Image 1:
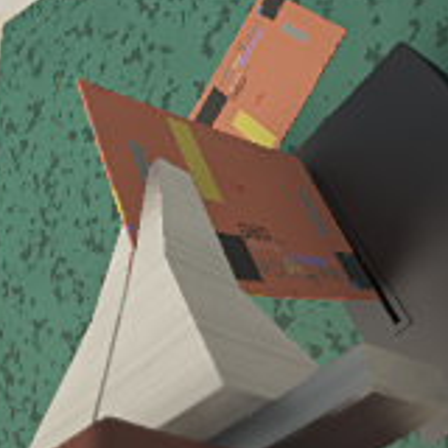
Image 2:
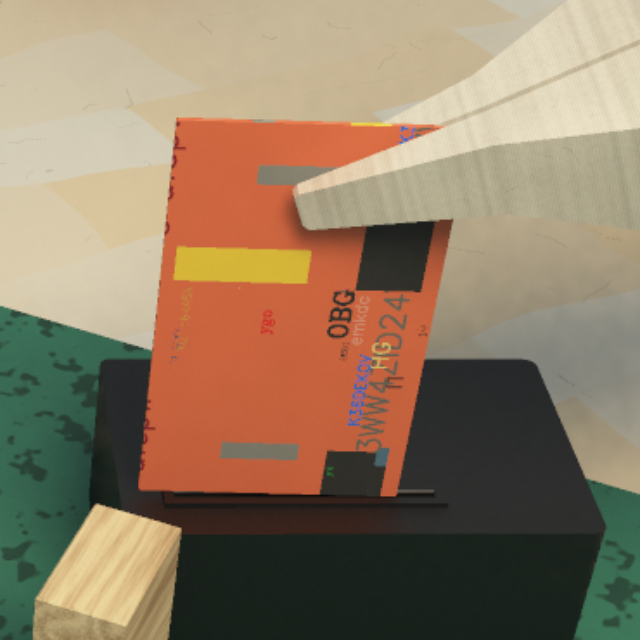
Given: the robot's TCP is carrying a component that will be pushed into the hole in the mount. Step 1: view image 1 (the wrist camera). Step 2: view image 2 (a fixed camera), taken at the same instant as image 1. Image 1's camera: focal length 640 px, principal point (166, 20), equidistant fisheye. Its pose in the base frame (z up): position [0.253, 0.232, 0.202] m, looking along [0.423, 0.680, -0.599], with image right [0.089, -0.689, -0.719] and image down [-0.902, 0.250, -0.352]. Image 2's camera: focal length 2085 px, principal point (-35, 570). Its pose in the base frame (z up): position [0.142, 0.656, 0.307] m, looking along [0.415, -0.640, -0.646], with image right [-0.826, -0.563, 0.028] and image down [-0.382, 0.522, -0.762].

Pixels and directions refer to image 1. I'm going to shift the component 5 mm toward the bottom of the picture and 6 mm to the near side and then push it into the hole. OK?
No. Roll the component 2.6° counterclockwise, as seen from its tail end. Then make that move, and slide it straight in.
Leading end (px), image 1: (336, 225)
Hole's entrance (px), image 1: (349, 246)
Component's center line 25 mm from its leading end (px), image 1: (287, 215)
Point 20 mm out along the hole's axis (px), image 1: (311, 240)
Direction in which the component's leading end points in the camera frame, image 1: [0.72, 0.35, 0.60]
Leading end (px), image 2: (266, 492)
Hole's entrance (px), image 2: (304, 493)
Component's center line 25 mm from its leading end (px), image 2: (282, 395)
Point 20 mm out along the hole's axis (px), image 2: (318, 416)
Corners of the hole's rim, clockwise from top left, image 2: (177, 491), (430, 491), (432, 496), (178, 496)
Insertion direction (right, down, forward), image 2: [-0.03, 0.76, 0.65]
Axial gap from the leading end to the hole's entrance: 0 mm
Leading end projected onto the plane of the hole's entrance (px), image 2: (266, 493)
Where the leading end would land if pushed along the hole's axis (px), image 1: (336, 225)
